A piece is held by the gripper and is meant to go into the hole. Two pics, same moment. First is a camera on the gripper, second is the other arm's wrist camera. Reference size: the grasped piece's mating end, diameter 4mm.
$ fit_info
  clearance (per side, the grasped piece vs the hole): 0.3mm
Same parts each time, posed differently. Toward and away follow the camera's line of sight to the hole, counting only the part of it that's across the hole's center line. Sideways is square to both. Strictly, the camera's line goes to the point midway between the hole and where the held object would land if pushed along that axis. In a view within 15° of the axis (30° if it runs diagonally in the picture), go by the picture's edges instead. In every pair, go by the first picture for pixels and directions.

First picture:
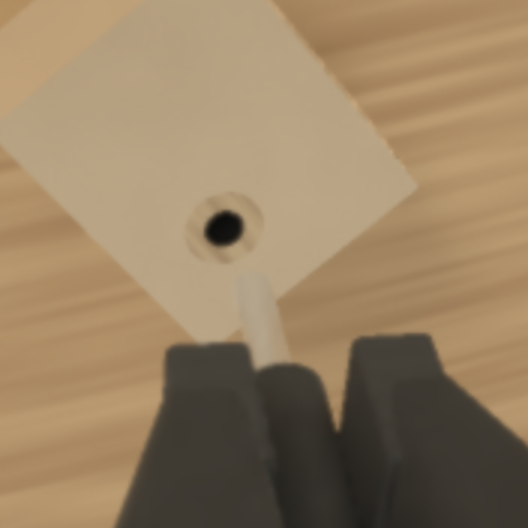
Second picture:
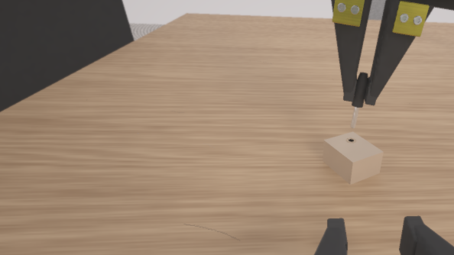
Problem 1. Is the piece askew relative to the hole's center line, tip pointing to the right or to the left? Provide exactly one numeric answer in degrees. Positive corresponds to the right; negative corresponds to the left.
+7.0
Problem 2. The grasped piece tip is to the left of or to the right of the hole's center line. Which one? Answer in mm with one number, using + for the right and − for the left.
0
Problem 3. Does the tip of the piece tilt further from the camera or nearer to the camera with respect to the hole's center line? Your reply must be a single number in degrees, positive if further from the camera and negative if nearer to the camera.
-2.9
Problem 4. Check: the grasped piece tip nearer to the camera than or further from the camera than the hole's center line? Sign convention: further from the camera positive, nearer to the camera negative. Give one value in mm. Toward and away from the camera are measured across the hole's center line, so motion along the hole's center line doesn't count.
0
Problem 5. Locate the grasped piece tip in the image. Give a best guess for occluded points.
(250, 283)
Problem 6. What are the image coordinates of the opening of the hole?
(224, 228)
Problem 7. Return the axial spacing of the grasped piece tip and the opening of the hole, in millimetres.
12 mm

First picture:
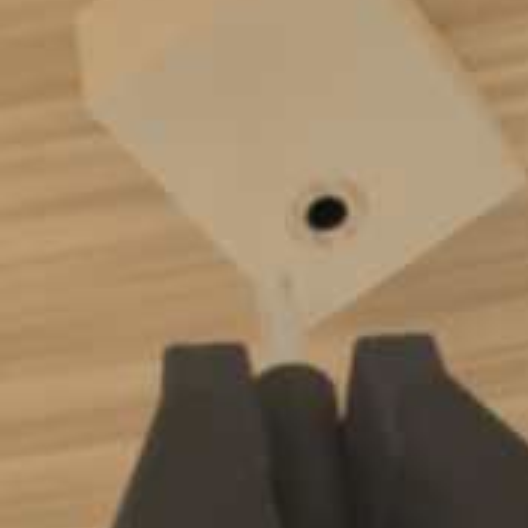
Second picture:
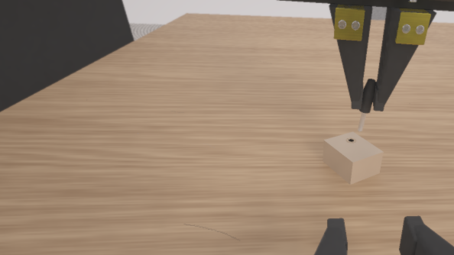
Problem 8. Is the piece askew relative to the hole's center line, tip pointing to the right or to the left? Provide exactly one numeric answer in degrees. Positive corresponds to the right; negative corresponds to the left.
+4.5
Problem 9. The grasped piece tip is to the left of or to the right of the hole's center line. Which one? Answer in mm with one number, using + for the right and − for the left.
-7
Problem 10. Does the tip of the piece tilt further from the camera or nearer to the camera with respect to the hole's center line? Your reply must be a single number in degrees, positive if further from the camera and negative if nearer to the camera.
+2.7
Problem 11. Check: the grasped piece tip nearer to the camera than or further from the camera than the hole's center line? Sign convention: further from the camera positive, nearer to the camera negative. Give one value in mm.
+2
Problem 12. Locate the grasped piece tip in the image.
(276, 288)
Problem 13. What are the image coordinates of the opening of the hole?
(326, 213)
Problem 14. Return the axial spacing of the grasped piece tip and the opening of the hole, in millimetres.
7 mm

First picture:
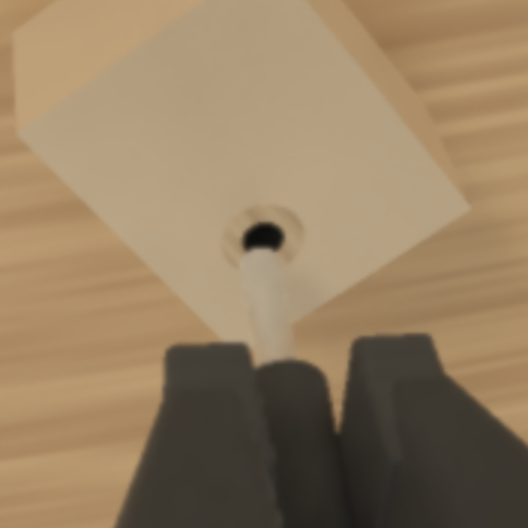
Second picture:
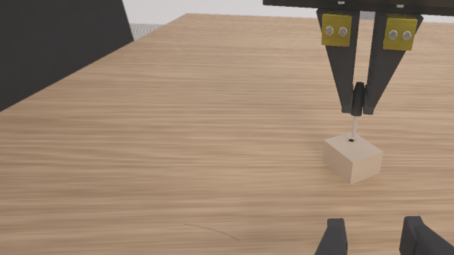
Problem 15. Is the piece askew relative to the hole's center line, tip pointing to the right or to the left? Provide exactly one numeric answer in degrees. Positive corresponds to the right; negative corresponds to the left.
+2.6
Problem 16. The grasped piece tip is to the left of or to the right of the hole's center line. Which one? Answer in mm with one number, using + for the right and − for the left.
-1
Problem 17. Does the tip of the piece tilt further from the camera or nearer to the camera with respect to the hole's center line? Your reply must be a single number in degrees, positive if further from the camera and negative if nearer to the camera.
-5.8
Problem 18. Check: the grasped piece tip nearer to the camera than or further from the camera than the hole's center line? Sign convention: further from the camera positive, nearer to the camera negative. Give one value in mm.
-1
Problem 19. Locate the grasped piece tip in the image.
(258, 258)
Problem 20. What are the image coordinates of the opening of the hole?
(263, 239)
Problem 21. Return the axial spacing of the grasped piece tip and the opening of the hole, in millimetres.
5 mm

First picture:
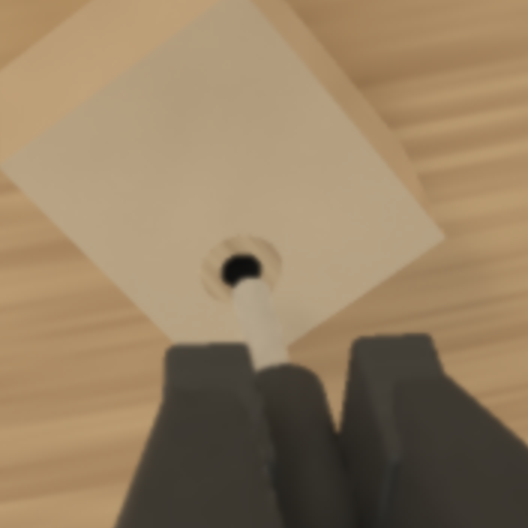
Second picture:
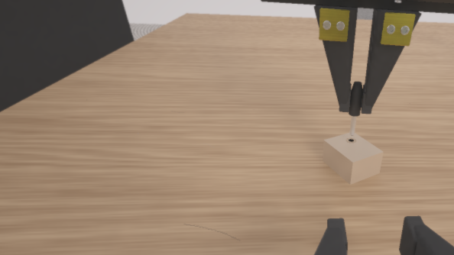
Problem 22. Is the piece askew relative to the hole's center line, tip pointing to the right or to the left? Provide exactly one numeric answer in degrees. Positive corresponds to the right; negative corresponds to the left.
0.0
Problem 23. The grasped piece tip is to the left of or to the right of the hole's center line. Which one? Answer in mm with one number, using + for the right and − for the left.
0
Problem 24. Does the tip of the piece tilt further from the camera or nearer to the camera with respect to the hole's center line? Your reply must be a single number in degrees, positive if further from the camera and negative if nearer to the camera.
0.0
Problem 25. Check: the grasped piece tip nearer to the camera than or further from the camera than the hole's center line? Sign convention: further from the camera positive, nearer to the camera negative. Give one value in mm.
-2
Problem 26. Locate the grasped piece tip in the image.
(250, 291)
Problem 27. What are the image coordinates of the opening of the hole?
(241, 270)
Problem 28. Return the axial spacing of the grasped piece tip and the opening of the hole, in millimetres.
6 mm
